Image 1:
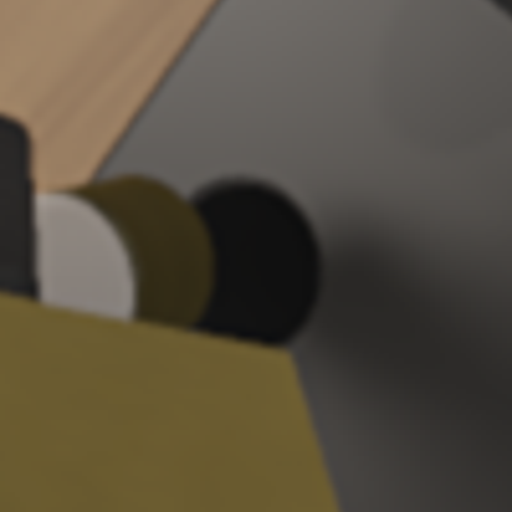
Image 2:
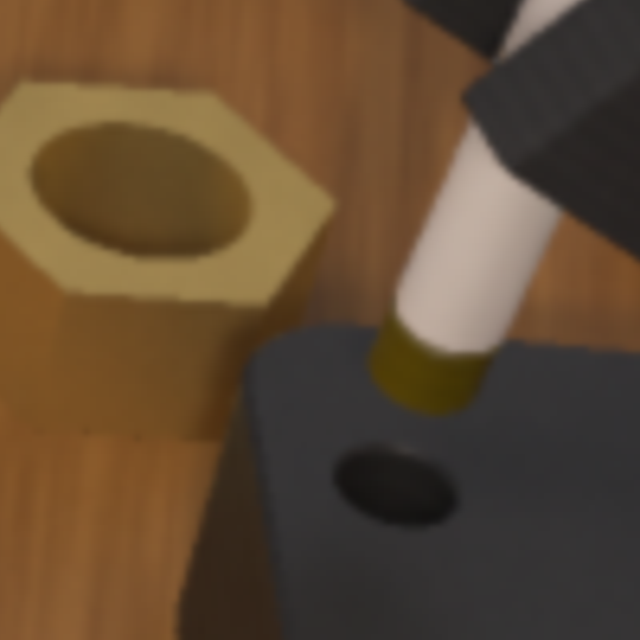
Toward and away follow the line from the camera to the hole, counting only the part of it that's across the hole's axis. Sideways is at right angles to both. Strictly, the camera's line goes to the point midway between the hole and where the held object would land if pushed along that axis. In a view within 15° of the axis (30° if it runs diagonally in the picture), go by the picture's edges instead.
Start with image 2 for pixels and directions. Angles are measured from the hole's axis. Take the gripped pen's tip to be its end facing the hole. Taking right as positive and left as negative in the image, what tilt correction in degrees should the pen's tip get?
5°
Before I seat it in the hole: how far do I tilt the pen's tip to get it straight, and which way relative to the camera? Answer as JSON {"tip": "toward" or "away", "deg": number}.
{"tip": "toward", "deg": 6}
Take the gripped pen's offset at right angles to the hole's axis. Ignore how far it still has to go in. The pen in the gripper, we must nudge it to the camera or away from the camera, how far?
To the camera, 0.7 mm.
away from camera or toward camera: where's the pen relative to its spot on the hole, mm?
away from camera, 0.7 mm
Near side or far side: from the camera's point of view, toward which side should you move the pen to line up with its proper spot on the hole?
Near side
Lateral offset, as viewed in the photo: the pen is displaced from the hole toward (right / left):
Left
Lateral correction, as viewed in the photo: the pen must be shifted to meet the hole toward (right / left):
Right
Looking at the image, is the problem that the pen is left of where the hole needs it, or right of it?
It's left of it.
